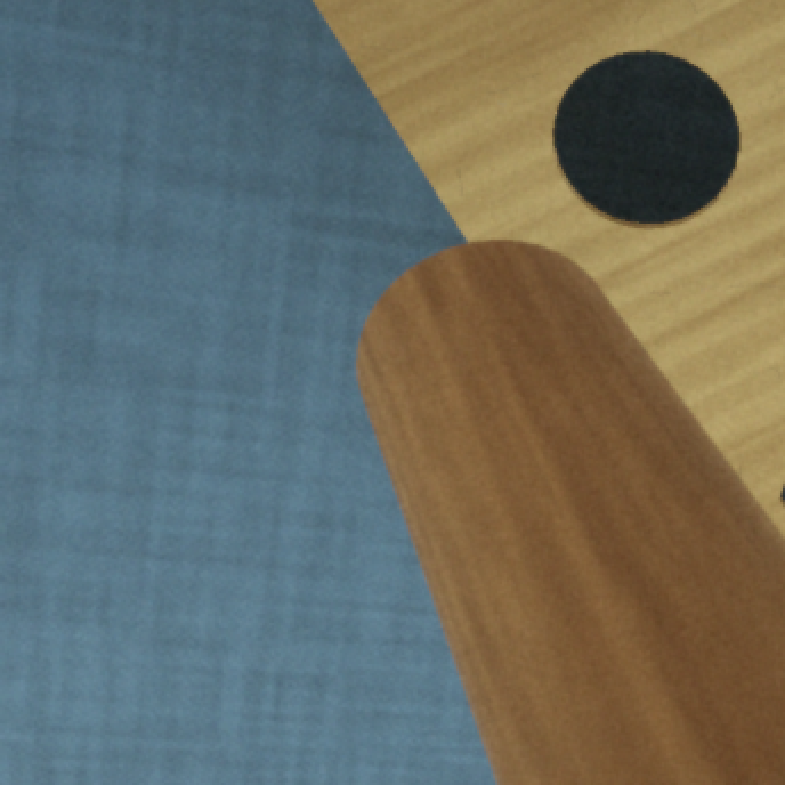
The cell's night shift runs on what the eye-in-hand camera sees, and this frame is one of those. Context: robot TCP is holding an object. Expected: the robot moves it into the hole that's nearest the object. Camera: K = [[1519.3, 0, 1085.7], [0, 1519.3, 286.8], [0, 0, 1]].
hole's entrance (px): x=647, y=141
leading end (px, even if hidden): x=484, y=342
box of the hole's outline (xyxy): [553, 50, 740, 228]
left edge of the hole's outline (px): x=552, y=145
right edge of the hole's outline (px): x=740, y=136
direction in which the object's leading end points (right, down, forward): [-0.52, -0.36, 0.78]
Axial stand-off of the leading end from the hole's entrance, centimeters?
Hard to tell when looking along the axis: roughly 3.40 to 4.90 cm. A look from the side would help.
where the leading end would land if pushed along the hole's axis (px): x=543, y=188
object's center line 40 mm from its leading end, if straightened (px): x=346, y=704
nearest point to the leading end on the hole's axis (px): x=632, y=273
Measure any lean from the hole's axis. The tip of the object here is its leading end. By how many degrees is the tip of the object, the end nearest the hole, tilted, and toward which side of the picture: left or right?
17° to the left
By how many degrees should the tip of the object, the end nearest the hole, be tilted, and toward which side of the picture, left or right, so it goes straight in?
17° to the right
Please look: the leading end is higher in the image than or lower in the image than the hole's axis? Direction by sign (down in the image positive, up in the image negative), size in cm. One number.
0.36
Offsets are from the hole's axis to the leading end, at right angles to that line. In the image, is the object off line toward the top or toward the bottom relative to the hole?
Toward the bottom
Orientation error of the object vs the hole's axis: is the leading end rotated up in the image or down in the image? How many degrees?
up, 7°
